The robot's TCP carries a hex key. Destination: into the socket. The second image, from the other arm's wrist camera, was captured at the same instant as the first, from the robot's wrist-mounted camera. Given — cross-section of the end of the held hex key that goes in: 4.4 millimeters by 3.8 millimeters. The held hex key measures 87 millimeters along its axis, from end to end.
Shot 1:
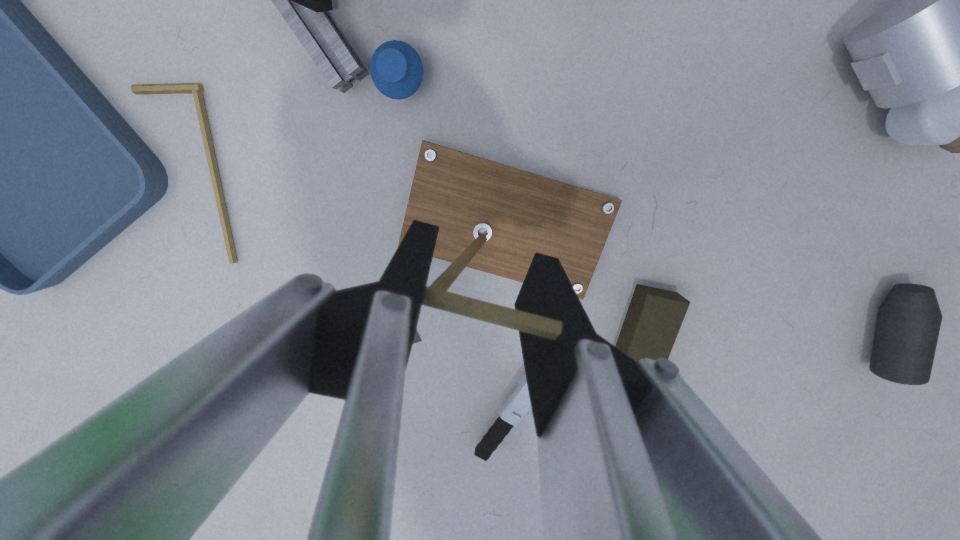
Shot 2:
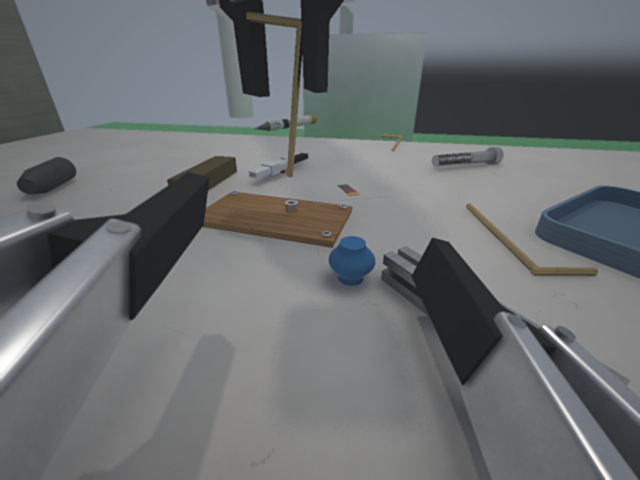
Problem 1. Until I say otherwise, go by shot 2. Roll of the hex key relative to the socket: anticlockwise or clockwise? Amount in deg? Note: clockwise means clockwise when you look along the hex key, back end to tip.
4° anticlockwise
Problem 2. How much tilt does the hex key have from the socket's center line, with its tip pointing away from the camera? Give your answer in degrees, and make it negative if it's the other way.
4
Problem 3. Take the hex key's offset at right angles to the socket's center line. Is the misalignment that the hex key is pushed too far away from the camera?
No
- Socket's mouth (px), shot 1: [482, 232]
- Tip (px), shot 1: [482, 238]
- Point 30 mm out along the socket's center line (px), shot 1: [481, 246]
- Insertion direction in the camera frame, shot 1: [0.02, -0.29, 0.96]
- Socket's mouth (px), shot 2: [291, 202]
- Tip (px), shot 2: [289, 176]
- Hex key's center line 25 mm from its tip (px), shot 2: [292, 138]
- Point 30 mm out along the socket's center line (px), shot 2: [289, 160]
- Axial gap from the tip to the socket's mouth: 19.4 mm
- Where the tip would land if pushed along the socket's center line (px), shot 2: [290, 203]
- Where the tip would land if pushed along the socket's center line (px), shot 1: [483, 229]
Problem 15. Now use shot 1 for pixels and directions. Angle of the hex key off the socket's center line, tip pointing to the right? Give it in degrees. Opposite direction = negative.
7
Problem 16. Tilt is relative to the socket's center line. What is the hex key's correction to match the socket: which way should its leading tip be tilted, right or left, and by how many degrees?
Left, 7 degrees
